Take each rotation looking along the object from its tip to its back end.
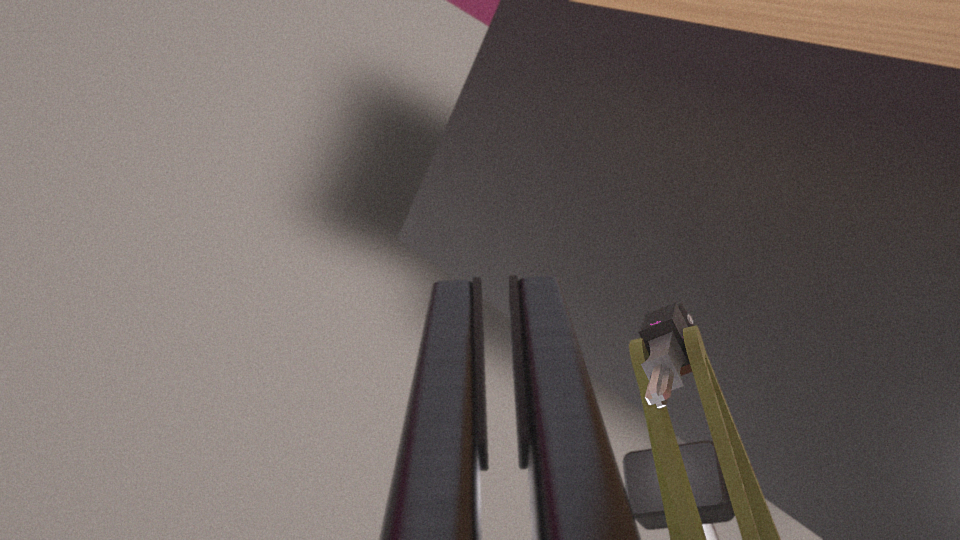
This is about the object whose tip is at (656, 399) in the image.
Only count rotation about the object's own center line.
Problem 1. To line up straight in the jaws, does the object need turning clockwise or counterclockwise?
clockwise
